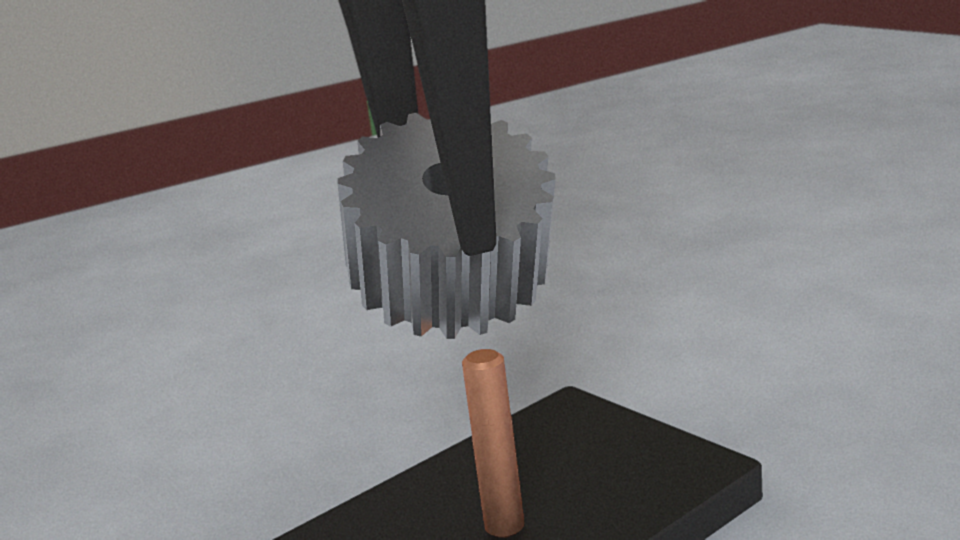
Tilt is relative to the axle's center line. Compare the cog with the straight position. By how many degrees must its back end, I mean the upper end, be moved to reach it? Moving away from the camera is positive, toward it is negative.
+27°
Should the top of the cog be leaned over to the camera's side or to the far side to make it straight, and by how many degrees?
To the far side, 27 degrees.
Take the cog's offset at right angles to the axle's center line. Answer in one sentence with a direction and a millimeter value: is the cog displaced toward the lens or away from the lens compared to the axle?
It is displaced 7 mm away from the lens.
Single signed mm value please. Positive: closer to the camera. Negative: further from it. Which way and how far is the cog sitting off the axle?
-7
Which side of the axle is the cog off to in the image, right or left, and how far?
Left, 4 mm
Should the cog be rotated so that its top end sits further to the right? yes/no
no
